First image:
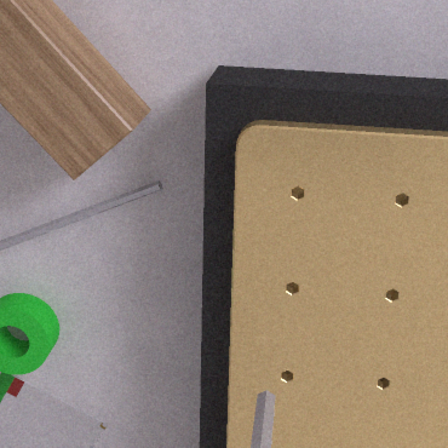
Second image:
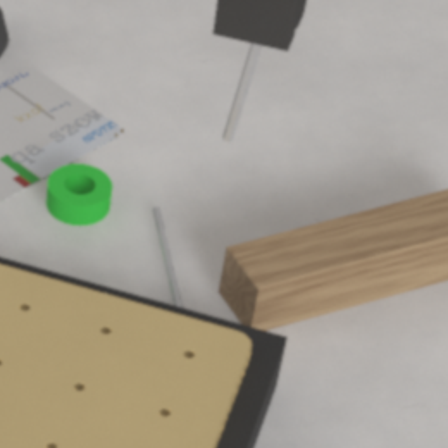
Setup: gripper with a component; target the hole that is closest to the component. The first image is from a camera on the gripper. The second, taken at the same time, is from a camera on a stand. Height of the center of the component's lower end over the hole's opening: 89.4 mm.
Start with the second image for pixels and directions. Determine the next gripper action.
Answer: Tilt the component's rear end 6° left, pivoting on its tip. Move the component 1.2 mm to the near side. Then guide it straight in.
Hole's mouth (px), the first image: [297, 193]
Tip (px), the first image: [266, 398]
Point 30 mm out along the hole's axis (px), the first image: [292, 240]
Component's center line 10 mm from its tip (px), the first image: [262, 436]
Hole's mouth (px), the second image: [189, 354]
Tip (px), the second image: [227, 138]
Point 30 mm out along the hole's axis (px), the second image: [200, 287]
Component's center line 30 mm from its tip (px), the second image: [251, 60]
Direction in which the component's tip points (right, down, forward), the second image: [-0.06, 0.68, 0.73]
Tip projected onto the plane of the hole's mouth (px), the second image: [190, 351]
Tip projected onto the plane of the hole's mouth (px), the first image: [293, 192]
